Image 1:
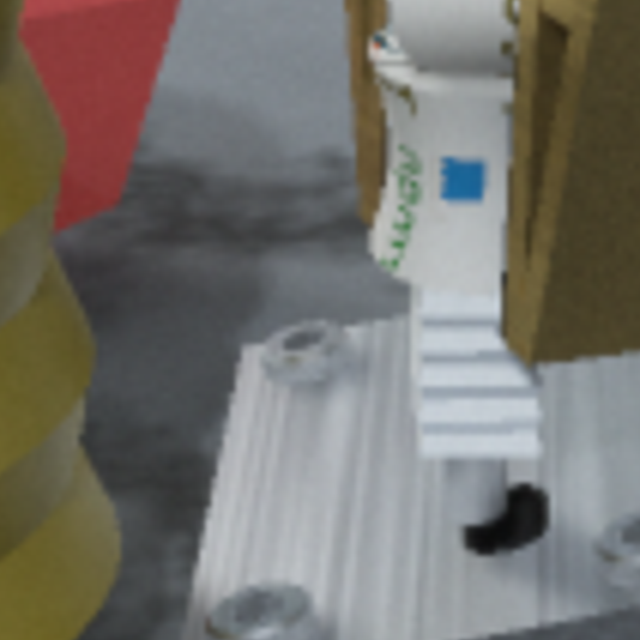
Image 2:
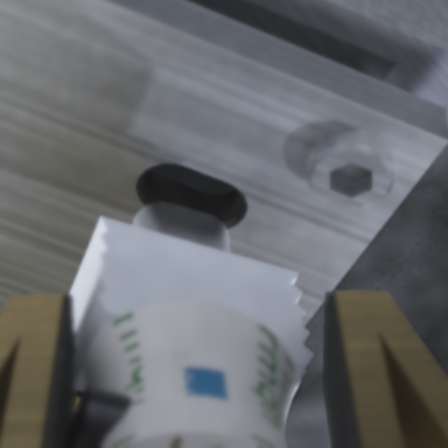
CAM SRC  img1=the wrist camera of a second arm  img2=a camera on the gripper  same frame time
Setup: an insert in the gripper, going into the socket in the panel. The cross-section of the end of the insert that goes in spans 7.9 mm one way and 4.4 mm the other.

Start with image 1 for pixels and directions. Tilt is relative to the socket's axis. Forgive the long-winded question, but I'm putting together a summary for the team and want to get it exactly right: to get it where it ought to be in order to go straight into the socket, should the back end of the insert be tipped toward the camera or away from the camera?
Away
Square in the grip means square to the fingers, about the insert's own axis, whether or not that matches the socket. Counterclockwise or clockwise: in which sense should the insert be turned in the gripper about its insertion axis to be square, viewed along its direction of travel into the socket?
Counterclockwise
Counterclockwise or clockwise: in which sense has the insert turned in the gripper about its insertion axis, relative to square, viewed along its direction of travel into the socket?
Clockwise
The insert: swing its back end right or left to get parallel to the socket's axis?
Left
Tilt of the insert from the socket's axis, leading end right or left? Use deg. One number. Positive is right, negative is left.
-13
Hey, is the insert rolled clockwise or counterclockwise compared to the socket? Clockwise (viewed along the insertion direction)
Counterclockwise
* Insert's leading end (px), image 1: (471, 495)
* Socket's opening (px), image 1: (505, 518)
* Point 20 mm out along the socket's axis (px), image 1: (435, 242)
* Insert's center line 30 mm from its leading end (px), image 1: (476, 63)
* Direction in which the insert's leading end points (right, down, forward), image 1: [-0.07, 0.88, 0.46]
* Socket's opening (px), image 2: (191, 197)
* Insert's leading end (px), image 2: (180, 229)
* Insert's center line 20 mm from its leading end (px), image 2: (191, 396)
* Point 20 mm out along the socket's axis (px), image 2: (167, 398)
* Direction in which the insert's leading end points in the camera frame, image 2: [-0.04, -0.44, 0.90]
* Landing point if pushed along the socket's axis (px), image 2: (182, 211)
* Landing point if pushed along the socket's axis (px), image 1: (478, 523)
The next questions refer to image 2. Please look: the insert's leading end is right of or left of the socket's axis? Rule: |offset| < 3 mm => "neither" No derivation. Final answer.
neither
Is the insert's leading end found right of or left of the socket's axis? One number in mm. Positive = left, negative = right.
0.6
